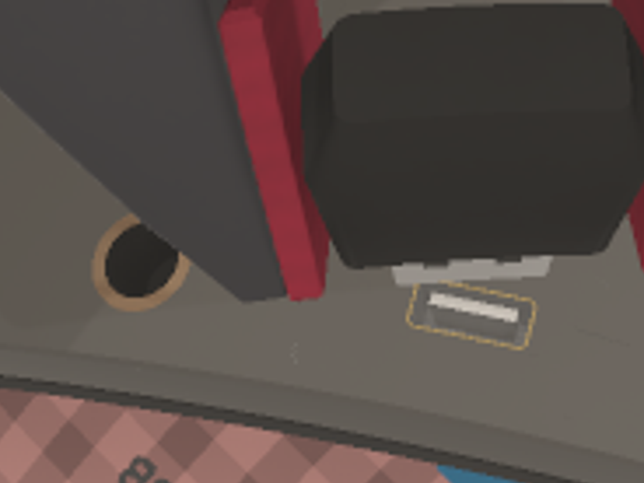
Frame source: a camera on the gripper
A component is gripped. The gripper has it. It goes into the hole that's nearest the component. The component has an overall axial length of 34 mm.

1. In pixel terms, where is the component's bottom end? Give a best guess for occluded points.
(469, 254)
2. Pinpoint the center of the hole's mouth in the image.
(471, 312)
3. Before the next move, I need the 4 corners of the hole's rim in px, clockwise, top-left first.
(419, 278), (535, 303), (523, 348), (408, 323)
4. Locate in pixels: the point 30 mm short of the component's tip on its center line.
(478, 92)
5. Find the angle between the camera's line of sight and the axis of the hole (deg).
14°
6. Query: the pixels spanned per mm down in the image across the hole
8.8
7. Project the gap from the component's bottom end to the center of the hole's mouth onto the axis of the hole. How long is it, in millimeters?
Can't tell exactly when looking along the axis: about 17 to 28 mm. A side view would help.
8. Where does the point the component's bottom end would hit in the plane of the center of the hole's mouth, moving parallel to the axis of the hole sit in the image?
(477, 324)
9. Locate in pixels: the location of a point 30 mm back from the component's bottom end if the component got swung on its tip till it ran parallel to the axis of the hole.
(451, 87)
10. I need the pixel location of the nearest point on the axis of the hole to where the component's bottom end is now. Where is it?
(462, 239)
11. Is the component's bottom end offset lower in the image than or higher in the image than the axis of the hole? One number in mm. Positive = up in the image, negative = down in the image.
-1.3
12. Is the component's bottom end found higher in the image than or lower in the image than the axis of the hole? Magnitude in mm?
lower, 1.3 mm
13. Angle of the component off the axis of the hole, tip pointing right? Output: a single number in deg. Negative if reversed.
-3
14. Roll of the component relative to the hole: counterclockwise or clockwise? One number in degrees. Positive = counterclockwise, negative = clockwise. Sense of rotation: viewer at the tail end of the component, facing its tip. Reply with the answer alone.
17
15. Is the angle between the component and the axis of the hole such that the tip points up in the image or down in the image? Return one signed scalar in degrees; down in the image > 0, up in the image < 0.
-1
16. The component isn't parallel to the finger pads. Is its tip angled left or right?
left
